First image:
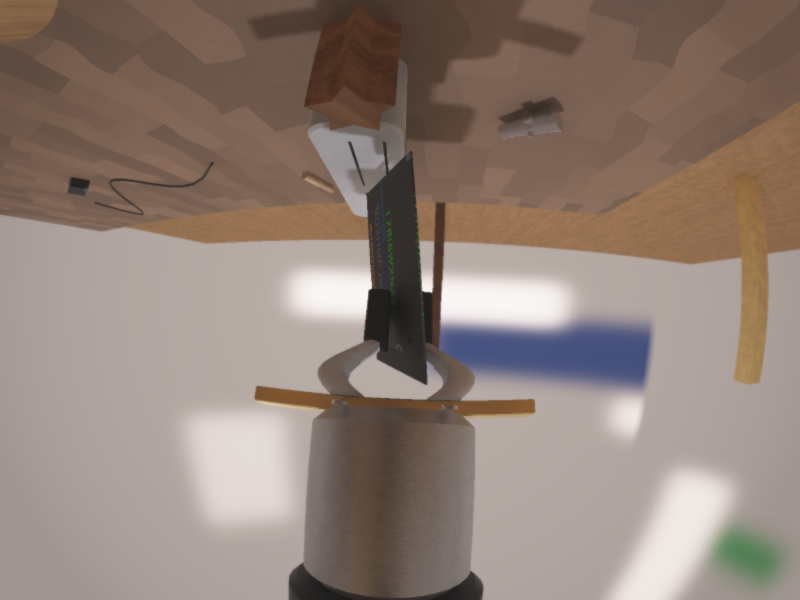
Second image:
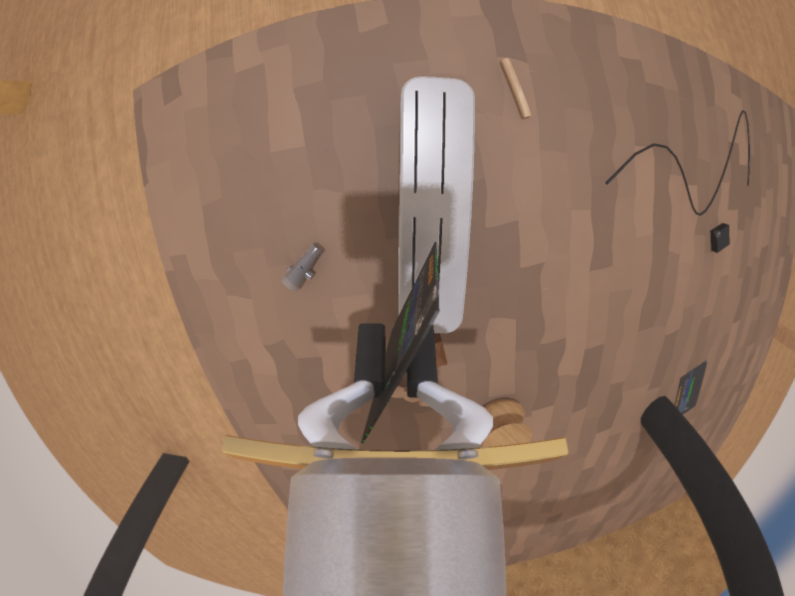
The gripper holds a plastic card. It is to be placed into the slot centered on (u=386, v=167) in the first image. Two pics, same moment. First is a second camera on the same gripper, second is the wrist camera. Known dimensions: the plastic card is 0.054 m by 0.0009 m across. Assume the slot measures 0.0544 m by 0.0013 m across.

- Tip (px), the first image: (385, 175)
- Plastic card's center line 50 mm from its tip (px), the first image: (392, 287)
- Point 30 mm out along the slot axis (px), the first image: (383, 227)
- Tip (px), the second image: (413, 287)
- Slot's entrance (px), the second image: (413, 267)
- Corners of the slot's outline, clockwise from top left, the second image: (413, 219), (416, 219), (413, 311), (411, 311)
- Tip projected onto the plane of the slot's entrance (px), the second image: (412, 282)
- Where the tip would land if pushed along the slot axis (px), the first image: (386, 160)
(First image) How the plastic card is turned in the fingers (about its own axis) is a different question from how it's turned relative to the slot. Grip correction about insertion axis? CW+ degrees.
-23°
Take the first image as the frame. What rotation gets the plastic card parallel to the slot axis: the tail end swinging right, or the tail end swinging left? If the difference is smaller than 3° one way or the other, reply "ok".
Left
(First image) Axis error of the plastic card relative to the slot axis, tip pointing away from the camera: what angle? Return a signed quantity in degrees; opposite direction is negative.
0
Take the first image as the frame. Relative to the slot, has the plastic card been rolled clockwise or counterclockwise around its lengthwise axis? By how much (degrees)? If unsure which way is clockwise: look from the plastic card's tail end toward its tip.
Clockwise, 23°
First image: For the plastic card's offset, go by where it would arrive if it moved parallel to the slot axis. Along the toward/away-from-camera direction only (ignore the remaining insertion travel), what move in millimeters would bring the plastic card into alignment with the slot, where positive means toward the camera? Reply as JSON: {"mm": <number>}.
{"mm": -9}
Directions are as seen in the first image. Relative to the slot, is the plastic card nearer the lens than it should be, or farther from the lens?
Nearer
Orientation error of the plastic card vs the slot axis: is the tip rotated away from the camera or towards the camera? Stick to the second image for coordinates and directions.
Away
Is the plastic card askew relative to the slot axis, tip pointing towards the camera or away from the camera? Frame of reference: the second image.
Away
